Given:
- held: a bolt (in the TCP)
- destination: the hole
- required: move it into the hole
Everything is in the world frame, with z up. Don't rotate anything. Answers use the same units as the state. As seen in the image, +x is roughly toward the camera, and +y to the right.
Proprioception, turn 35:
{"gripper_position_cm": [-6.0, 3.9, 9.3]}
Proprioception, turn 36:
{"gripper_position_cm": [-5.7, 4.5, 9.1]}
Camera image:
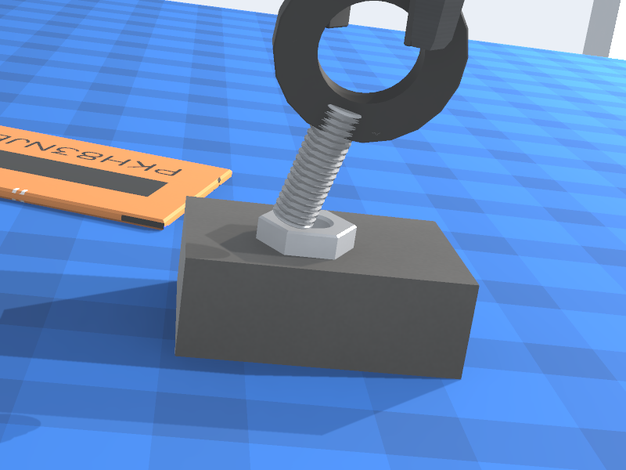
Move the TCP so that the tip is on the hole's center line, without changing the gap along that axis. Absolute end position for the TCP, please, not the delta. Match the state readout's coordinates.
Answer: [-6.5, 4.9, 9.1]

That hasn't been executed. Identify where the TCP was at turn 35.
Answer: [-6.0, 3.9, 9.3]
